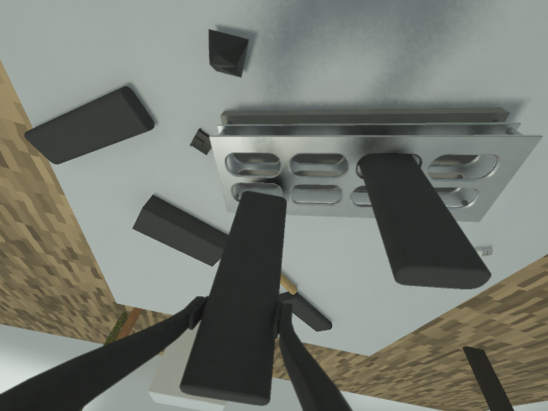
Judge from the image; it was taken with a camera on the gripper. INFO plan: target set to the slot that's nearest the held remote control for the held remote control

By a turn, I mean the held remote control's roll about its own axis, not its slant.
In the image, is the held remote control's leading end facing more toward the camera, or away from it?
Away
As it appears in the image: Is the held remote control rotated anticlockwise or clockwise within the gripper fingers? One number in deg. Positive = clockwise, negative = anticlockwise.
12
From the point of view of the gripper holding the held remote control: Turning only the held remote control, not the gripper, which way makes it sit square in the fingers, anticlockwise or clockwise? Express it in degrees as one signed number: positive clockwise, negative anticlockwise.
-12
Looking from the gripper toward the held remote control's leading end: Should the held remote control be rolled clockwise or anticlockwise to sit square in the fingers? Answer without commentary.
Anticlockwise
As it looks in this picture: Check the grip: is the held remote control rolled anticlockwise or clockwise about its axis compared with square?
Clockwise
